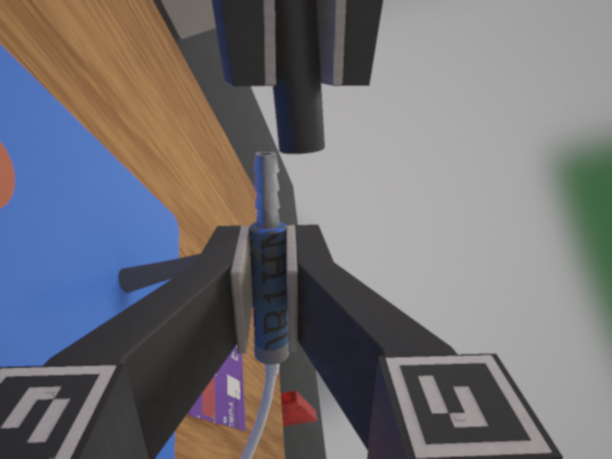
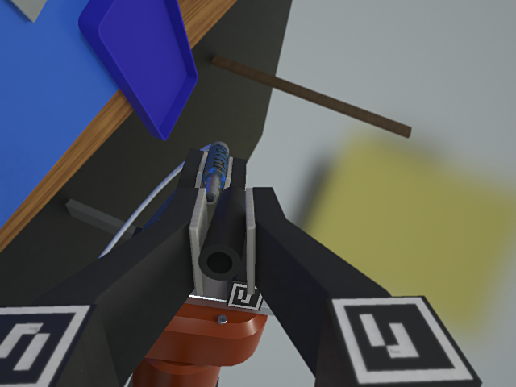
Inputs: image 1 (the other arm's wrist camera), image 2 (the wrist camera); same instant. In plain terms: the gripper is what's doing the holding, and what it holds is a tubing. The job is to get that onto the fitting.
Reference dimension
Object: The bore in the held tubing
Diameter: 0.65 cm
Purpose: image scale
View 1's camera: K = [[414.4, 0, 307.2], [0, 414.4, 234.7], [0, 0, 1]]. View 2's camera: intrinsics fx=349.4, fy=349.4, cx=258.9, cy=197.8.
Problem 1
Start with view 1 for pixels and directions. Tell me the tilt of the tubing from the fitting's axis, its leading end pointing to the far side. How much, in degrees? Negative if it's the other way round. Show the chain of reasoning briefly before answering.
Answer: Leading end at x=302, y=150
30 mm back along its center line: x=290, y=7
If it were straight, that would be at x=302, y=6
The difference has a component of 0.0 px to the far side
At about 0.73 px/mm, that's 0.0 / 0.73 = 0.0 mm
Its tail end leans asin(0.0 / 30) = 0° that way
So: 0

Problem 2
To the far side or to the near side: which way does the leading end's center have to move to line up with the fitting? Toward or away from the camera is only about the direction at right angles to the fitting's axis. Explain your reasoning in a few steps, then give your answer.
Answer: View 1: leading end at x=302, y=150, fitting at x=265, y=153
View 2: leading end at x=234, y=200, fitting at x=210, y=198
Let g be the gap along the axis, d the offset away from view 1's camera, and s the offset to the right in view 1
s ≈ 8.6 mm
In view 1 it looks 0.7 mm out along the axis: 0.98 g + 0.18 d - 0.01 s = 0.7
In view 2 it looks -0.9 mm out along the axis: 0.43 g - 0.9 d = -0.9
Solving: g = 0.6 mm, d = 1.3 mm
So: near side
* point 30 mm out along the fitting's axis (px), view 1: x=261, y=8
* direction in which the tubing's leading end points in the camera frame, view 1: [0.08, 0.93, 0.37]
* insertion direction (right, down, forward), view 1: [-0.01, 0.93, 0.36]
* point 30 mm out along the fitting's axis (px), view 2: x=201, y=244
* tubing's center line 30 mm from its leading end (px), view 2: x=223, y=245
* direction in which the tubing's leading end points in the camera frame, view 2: [0.03, -0.41, 0.91]
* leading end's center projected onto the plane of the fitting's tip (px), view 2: x=234, y=199
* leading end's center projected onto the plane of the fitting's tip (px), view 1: x=302, y=152
